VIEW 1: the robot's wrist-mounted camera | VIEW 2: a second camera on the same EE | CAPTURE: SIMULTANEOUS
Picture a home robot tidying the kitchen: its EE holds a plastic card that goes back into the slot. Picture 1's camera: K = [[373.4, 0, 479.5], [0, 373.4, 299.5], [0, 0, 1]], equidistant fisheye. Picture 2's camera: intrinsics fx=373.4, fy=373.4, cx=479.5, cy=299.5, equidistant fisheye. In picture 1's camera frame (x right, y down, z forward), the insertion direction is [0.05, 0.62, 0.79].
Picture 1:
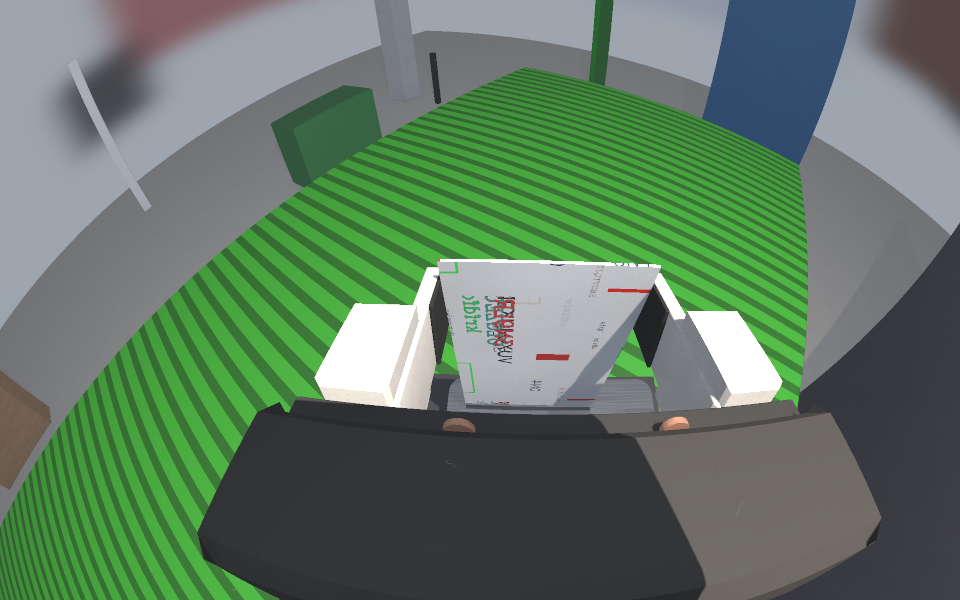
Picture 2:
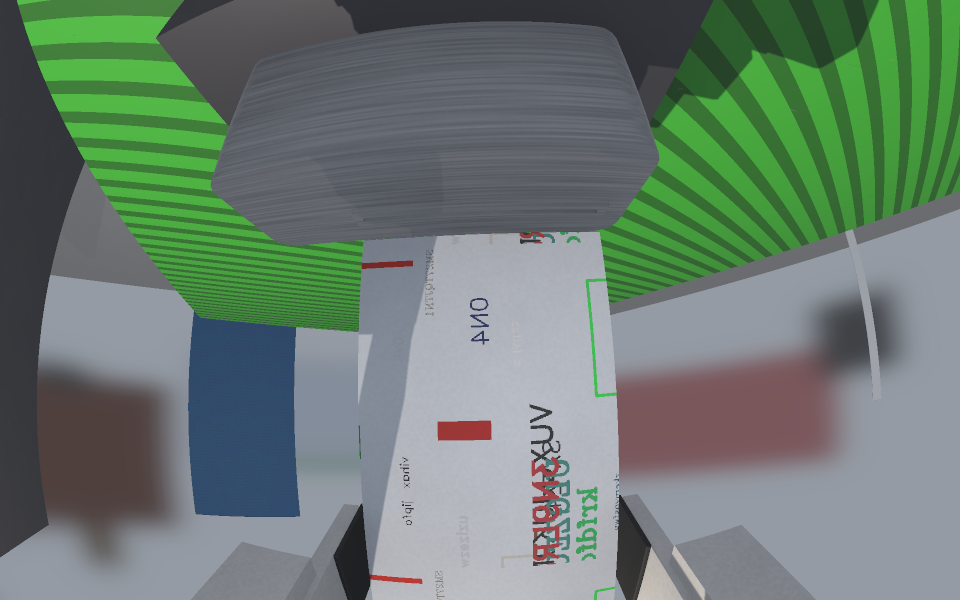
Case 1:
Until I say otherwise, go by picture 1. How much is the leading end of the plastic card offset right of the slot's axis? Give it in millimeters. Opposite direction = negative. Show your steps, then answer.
Leading end at [529, 404], slot at [528, 408]
Gap along the axis ≈ 5.4 mm
Pushed straight in, it lands at [528, 408]
Its miss has a component of 0.2 px left
Scale that way ≈ 2.29 px/mm
Offset = 0.2 / 2.29 = 0.1 mm
So: -0.1

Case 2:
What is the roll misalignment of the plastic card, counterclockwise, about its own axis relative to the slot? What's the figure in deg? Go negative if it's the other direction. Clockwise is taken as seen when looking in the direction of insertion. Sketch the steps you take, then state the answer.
Across its leading end, its midline runs from [468, 402] to [588, 404]
Matched to the slot, that would run from [468, 402] to [588, 404]
So it's rolled about 0°
So: 0

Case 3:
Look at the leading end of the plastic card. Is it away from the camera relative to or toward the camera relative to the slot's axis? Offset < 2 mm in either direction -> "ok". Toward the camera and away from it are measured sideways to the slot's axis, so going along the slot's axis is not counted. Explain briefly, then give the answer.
Picture 1: leading end at [529, 404], slot at [528, 408]
Picture 2: leading end at [481, 234], slot at [480, 213]
Let g be the gap along the axis, d the offset away from picture 1's camera, and s the offset to the right in picture 1
s ≈ -0.1 mm
In picture 1 it looks 1.8 mm out along the axis: 0.37 g + 0.93 d = 1.8
In picture 2 it looks 4.7 mm out along the axis: 0.89 g + 0.45 d - 0.08 s = 4.7
Solving: g = 5.4 mm, d = -0.2 mm
So: ok

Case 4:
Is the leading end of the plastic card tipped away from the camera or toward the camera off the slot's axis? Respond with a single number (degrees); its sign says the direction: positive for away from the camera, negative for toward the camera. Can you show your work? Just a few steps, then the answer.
If it were straight, the plastic card would be seen about 22° from end-on
It's seen about 22° from end-on
Its tail end leans 22 - 22 = 0°
So: 0
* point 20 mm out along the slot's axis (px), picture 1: [532, 389]
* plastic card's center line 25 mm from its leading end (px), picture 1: [533, 378]
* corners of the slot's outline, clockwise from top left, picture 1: [467, 404], [588, 406], [589, 410], [467, 408]
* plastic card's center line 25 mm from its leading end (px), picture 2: [485, 346]
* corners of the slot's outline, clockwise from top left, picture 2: [365, 218], [595, 209], [593, 213], [367, 221]
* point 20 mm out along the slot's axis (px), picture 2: [483, 298]
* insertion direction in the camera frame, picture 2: [-0.03, -0.97, 0.24]
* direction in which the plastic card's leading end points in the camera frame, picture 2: [-0.03, -0.97, 0.24]
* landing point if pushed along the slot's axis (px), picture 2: [480, 212]

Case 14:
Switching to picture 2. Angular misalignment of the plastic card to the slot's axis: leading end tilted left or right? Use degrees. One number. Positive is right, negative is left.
0

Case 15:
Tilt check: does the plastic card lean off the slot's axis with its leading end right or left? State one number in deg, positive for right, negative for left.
0
